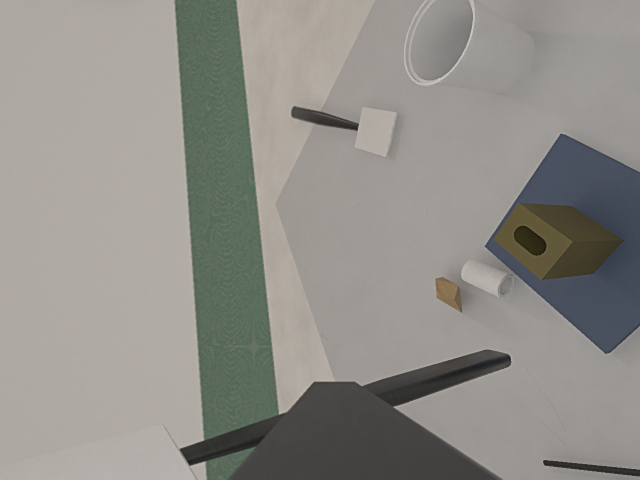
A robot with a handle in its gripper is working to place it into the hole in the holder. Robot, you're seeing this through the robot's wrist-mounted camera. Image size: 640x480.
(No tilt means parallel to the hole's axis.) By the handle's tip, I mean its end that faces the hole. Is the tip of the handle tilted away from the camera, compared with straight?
Yes

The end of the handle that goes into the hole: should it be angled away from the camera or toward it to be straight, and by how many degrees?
Toward the camera, 4°

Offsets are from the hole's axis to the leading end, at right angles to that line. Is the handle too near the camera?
No

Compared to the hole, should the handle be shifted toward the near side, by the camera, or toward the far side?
Toward the near side, 21.7 mm.

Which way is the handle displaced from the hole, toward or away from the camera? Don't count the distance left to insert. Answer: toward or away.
away

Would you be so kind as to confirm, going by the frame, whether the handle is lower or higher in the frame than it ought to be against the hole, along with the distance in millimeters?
Lower, 40.5 mm

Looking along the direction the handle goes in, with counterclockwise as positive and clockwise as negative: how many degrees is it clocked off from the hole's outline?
38°

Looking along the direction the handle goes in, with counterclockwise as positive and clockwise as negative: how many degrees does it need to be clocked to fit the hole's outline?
-38°
